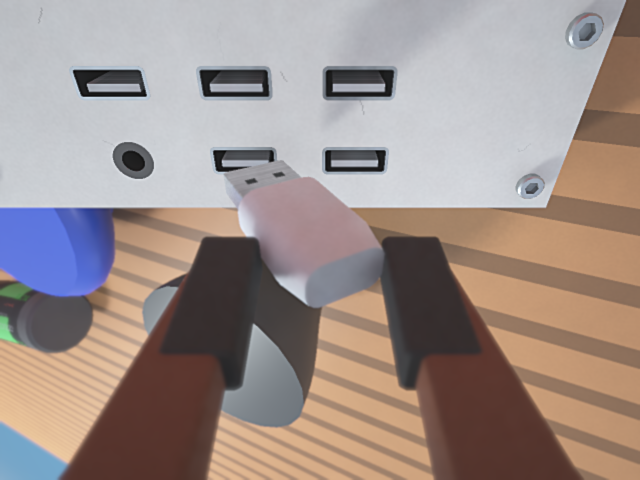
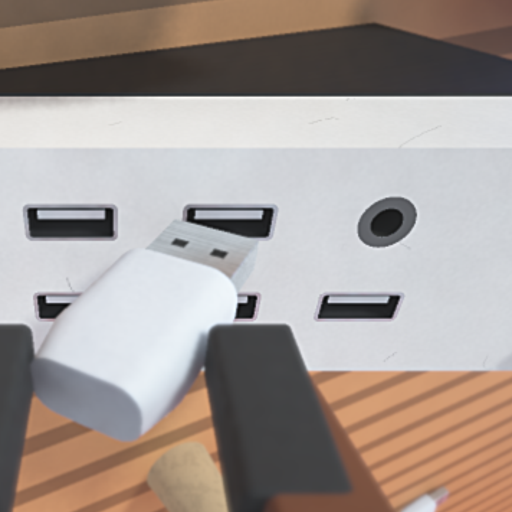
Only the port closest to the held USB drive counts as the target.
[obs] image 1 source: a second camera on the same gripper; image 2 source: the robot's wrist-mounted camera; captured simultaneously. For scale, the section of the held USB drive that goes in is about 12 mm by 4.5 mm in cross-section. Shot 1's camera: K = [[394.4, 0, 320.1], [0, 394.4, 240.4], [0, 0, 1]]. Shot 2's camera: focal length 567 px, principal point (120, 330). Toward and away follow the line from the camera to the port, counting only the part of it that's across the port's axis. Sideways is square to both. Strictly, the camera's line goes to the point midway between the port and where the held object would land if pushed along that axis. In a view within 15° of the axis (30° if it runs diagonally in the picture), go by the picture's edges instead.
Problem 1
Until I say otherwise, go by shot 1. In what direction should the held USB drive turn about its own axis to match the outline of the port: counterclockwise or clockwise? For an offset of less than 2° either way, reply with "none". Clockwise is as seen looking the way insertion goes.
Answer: none

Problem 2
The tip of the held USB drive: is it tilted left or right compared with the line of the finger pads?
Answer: Left

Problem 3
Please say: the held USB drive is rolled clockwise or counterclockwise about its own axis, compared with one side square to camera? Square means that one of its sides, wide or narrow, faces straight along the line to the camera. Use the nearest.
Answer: Clockwise

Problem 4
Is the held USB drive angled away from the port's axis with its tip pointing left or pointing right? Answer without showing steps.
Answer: Left

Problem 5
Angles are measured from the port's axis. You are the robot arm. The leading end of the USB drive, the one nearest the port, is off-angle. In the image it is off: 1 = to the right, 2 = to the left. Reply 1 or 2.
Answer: 2

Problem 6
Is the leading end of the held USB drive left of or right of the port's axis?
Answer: Right

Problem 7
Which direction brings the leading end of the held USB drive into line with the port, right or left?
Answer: Left
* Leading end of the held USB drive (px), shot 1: (254, 176)
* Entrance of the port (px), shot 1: (244, 160)
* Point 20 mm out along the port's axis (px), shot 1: (225, 212)
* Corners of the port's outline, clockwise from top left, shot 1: (212, 149), (273, 149), (275, 171), (216, 171)
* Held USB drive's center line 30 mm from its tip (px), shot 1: (334, 264)
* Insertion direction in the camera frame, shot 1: [0.00, -0.59, 0.81]
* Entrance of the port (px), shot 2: (228, 222)
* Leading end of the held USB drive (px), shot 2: (214, 243)
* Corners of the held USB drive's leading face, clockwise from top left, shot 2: (174, 218), (260, 240), (254, 269), (172, 246)
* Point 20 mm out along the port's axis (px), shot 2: (254, 307)
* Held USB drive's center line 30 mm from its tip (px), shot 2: (100, 379)
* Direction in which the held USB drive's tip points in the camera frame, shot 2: [0.49, -0.55, 0.68]
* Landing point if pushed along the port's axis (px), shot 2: (208, 220)
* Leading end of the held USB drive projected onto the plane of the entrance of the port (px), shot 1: (258, 162)

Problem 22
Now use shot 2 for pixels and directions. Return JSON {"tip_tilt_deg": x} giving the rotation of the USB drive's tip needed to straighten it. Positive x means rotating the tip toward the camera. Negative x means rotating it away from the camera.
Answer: {"tip_tilt_deg": 11.2}
